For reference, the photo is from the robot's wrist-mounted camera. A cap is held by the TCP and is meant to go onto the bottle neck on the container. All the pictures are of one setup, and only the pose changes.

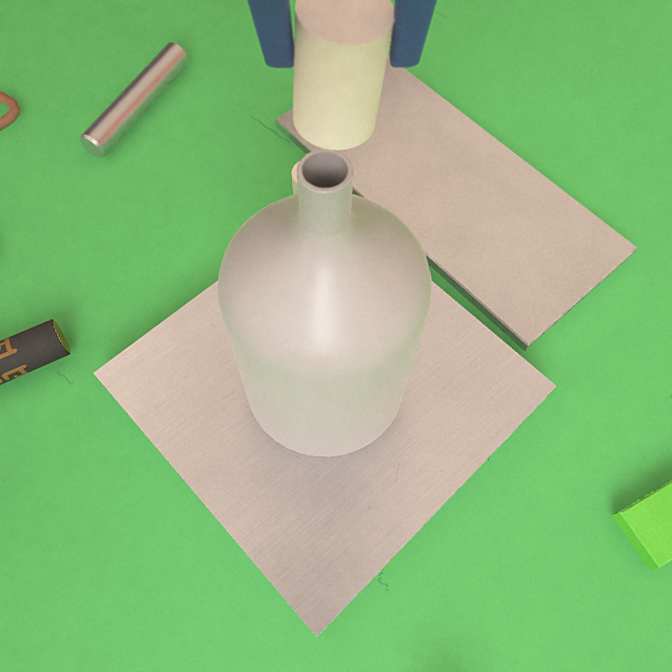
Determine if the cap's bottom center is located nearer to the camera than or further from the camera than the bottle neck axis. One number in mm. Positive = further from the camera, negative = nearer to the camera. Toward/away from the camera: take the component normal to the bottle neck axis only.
0.6
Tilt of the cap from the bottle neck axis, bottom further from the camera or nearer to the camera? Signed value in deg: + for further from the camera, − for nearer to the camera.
1
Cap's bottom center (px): (334,119)
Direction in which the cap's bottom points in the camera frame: [-0.08, 0.44, 0.89]

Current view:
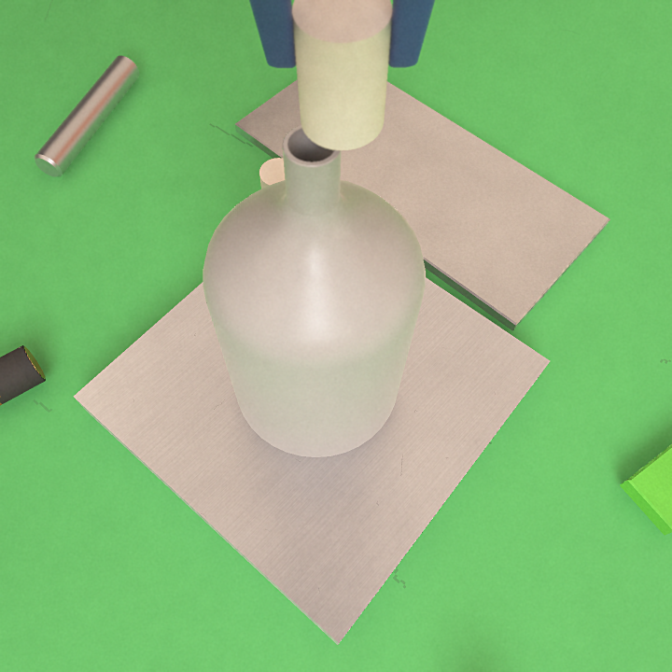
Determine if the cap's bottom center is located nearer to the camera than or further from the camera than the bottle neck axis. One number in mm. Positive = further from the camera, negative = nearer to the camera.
-0.5
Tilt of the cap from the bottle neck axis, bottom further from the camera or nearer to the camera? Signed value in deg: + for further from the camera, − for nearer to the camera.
1
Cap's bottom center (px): (342,120)
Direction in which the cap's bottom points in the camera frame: [0.01, 0.45, 0.89]

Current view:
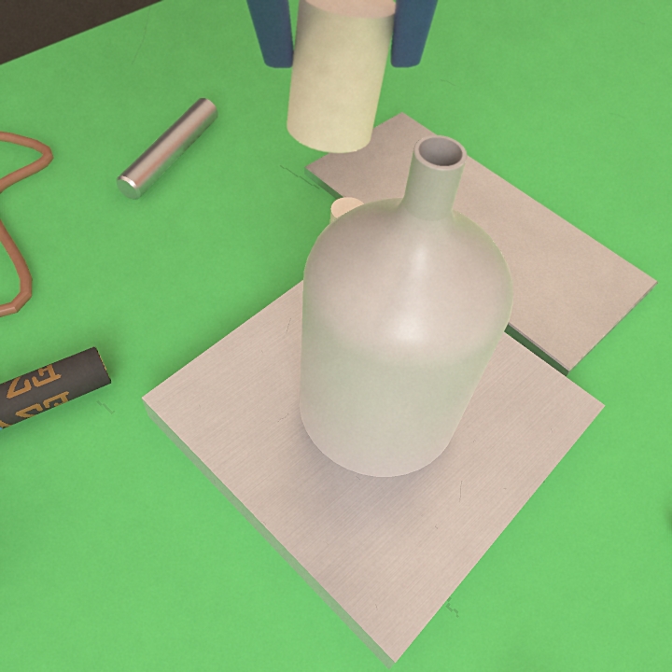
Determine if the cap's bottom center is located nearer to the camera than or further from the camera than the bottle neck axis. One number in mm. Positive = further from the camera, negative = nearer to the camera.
-16.6
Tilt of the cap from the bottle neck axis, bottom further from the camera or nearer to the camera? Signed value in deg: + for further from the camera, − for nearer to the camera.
-10
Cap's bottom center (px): (328,131)
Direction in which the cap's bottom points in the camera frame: [-0.15, 0.69, 0.71]

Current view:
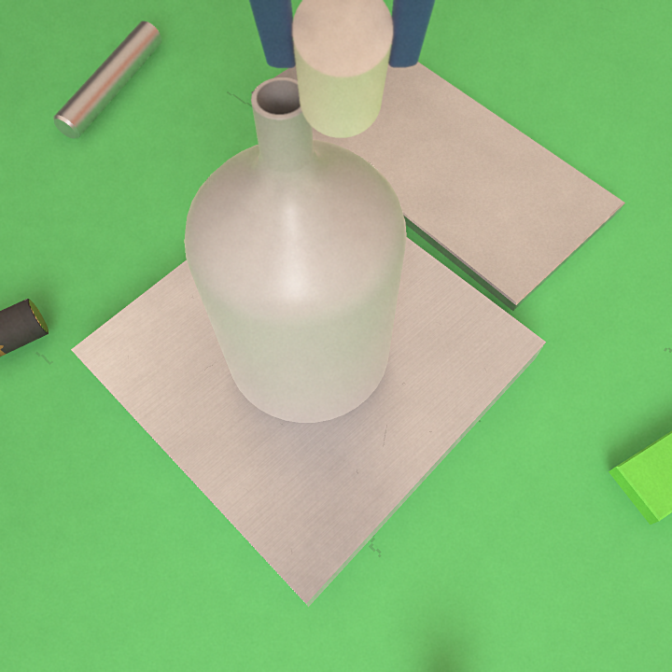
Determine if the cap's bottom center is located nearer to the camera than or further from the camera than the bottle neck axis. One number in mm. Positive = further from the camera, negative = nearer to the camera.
-4.3
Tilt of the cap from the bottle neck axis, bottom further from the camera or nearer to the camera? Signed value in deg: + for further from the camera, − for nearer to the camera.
21
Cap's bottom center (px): (340,99)
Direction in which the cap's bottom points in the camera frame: [-0.01, 0.10, 0.99]

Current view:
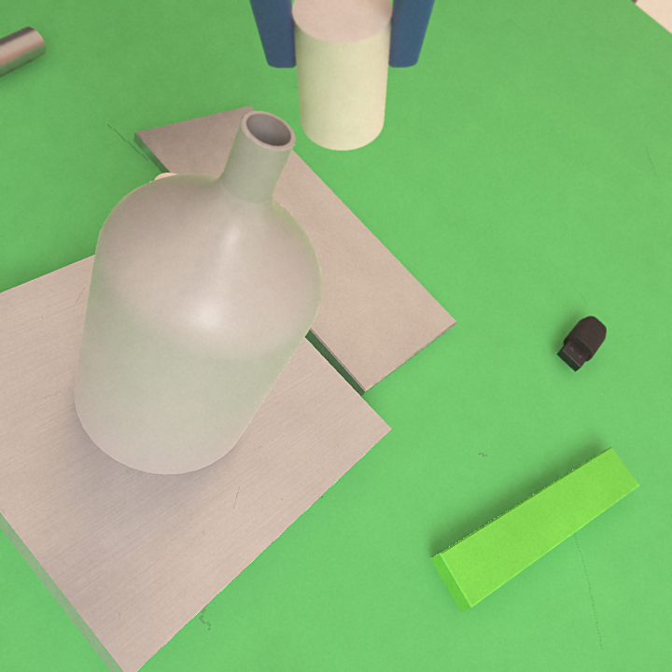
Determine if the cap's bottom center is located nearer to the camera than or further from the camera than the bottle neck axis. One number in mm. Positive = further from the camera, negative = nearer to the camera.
-4.1
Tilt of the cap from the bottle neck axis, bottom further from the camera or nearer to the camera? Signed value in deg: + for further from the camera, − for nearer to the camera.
15
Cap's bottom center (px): (342,120)
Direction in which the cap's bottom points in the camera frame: [0.01, 0.45, 0.89]

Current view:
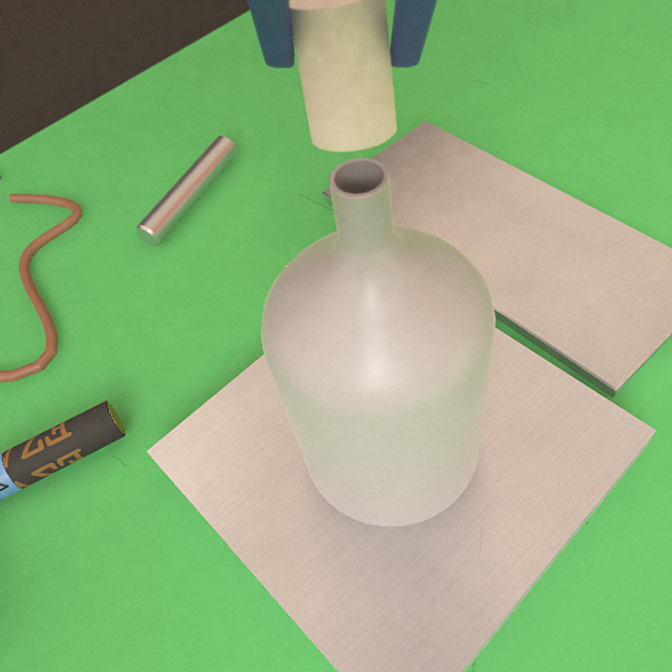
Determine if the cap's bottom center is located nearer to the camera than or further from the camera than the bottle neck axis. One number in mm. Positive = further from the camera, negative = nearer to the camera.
1.5
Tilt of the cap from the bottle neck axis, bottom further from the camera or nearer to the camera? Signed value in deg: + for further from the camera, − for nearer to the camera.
-15
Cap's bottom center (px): (354,134)
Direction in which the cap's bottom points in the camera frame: [0.15, 0.77, 0.62]

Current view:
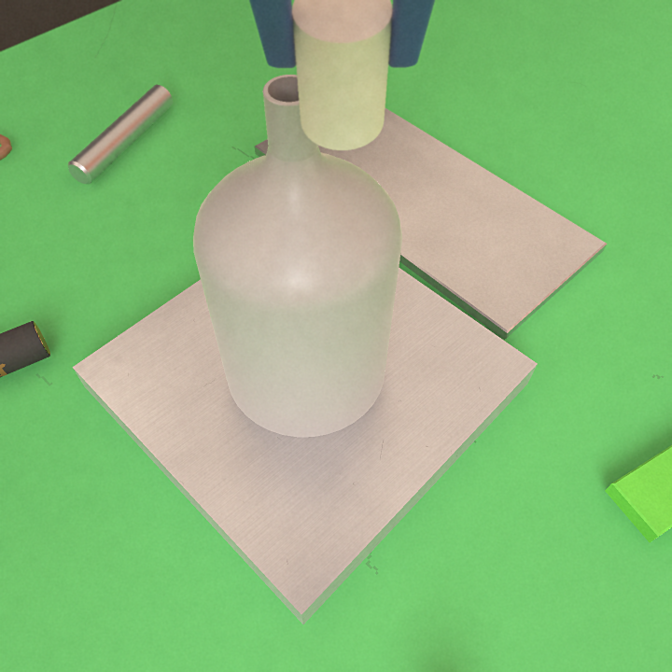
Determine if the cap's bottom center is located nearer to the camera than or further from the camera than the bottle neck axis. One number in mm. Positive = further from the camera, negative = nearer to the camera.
-21.6
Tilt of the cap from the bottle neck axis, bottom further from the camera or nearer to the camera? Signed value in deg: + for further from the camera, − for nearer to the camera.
9
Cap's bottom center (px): (342,120)
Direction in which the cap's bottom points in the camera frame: [0.01, 0.45, 0.89]
